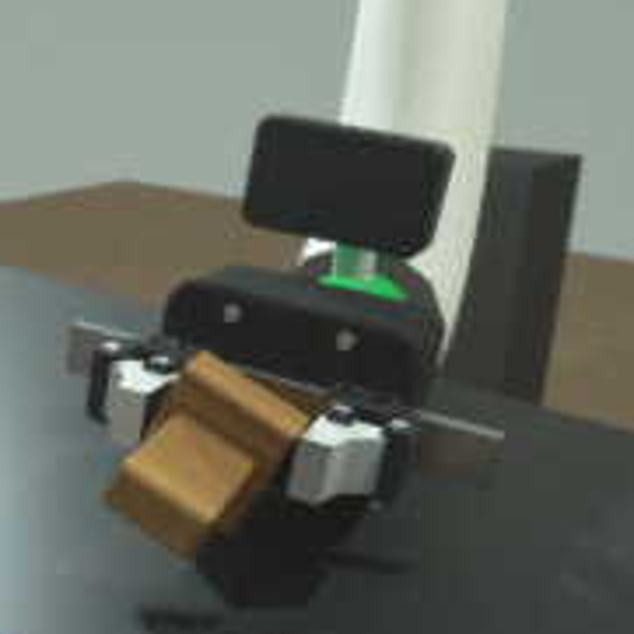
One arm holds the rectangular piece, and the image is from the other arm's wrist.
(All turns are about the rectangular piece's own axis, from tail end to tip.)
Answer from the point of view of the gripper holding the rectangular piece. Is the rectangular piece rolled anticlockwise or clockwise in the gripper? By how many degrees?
anticlockwise, 20°
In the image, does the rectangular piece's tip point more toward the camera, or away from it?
toward
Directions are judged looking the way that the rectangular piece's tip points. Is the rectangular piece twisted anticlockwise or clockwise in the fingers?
anticlockwise
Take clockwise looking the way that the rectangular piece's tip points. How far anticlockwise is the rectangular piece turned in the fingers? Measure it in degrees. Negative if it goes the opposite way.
20
